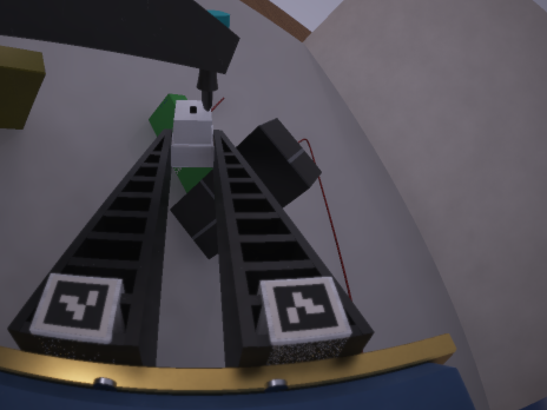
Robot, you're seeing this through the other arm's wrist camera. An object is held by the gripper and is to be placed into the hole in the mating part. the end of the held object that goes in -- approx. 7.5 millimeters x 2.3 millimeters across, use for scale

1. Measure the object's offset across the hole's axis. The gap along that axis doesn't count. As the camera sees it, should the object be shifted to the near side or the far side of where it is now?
the far side
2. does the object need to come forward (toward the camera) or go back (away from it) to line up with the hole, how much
back, 2.6 mm
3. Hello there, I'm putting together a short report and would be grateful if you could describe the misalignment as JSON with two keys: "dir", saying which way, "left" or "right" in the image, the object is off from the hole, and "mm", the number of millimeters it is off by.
{"dir": "right", "mm": 6.1}
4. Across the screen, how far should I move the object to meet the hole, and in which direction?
6.1 mm to the left
